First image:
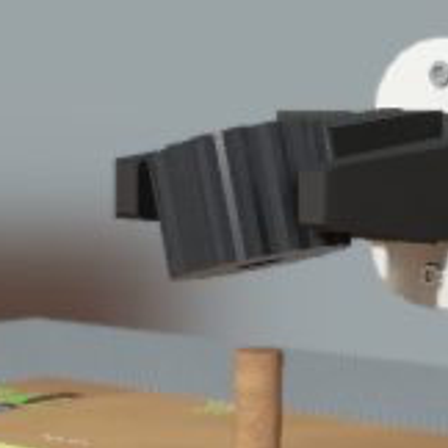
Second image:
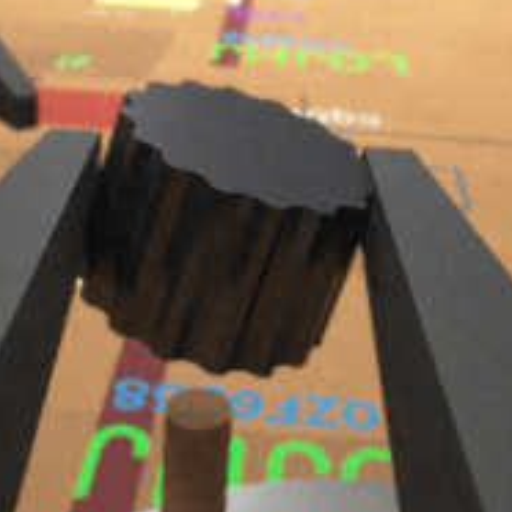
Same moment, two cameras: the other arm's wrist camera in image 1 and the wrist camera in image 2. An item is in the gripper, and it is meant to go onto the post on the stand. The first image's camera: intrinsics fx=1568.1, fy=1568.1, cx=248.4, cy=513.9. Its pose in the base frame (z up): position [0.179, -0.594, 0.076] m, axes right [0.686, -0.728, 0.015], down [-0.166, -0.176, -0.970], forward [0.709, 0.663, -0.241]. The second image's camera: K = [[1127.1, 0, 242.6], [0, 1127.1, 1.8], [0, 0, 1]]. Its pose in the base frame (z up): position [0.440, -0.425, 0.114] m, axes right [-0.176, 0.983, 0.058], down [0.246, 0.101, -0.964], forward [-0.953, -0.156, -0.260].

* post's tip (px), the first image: [259, 350]
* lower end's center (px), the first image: [261, 263]
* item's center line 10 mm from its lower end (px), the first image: [247, 192]
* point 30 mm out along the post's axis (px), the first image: [262, 134]
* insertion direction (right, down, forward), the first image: [-0.01, 0.97, 0.24]
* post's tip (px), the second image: [198, 408]
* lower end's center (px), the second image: [198, 293]
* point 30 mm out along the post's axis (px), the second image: [214, 130]
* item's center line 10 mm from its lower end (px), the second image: [229, 205]
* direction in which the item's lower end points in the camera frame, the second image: [-0.31, 0.91, 0.26]
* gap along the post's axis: 12.4 mm
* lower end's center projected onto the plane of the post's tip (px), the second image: [192, 402]
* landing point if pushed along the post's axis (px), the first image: [259, 351]
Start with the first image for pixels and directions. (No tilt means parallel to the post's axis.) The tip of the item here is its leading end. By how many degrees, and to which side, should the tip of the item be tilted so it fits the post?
11.7° to the left
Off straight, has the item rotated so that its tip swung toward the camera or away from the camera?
Toward the camera
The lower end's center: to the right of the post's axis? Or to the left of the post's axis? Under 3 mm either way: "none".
none
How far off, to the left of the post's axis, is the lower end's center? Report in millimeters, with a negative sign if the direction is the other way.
-0.1
